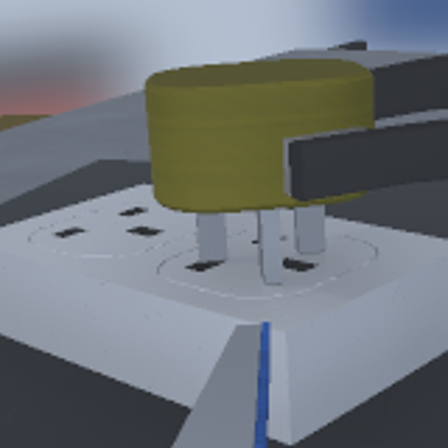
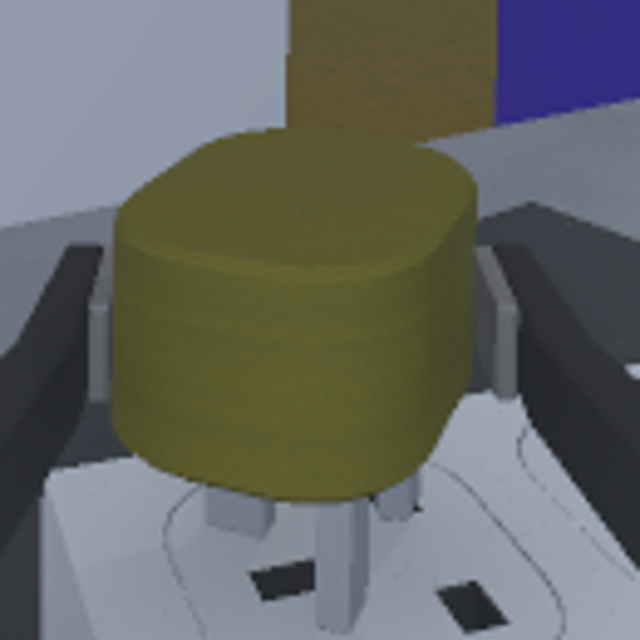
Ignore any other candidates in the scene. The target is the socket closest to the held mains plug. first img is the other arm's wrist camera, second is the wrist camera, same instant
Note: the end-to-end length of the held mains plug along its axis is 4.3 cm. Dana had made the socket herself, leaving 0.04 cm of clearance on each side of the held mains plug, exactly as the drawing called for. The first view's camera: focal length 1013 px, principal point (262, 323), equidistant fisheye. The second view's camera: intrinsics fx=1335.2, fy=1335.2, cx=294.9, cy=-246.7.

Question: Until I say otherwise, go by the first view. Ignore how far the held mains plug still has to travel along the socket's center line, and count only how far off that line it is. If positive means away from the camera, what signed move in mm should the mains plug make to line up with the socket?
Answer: +7.9 mm

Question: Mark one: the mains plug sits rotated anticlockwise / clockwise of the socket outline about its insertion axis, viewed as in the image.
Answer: clockwise
